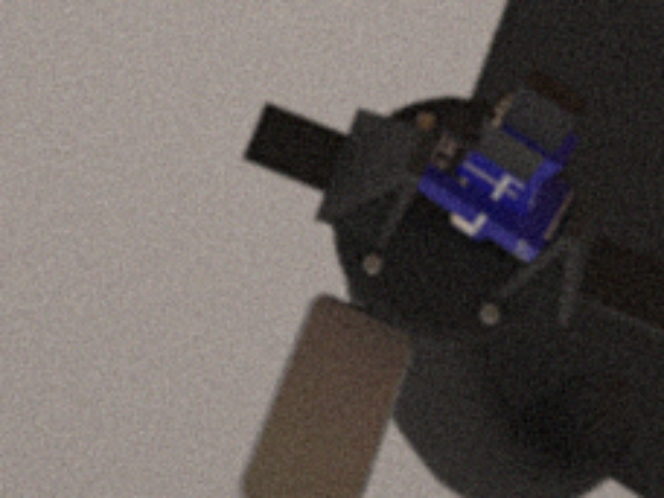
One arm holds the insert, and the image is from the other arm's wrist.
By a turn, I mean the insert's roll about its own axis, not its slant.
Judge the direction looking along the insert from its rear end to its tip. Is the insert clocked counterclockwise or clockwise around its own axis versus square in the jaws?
Counterclockwise
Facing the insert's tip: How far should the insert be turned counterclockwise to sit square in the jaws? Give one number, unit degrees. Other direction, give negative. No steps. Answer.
+12
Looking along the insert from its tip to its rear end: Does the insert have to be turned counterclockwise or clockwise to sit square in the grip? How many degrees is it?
12° counterclockwise
